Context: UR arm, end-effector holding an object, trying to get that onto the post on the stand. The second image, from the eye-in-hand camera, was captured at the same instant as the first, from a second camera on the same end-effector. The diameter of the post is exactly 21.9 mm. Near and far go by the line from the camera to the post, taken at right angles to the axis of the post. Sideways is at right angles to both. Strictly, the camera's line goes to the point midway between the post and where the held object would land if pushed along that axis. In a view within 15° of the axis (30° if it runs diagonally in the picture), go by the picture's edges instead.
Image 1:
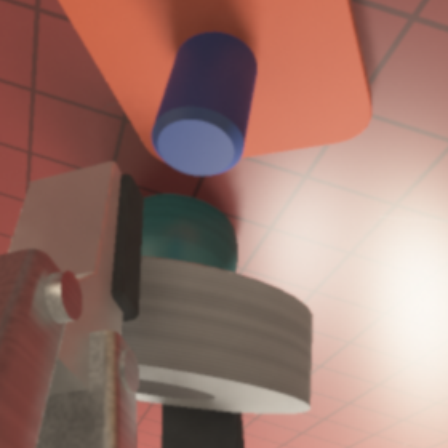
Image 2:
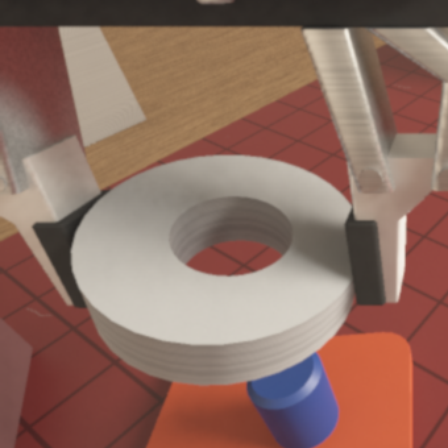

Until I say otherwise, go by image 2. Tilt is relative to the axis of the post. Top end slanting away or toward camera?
toward
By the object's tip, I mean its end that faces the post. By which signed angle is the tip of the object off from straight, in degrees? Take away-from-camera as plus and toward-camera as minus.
+10.1°
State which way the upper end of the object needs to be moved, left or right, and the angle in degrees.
Left, 12.2 degrees
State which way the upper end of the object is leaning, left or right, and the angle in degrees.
Right, 12.2 degrees
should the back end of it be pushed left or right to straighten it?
left
